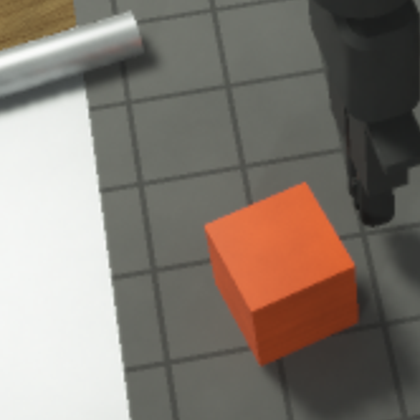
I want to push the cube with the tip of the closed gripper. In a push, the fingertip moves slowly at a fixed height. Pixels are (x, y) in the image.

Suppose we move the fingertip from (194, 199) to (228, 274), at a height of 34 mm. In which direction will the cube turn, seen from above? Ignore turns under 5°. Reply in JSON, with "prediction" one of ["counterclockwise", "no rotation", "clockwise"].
{"prediction": "counterclockwise"}
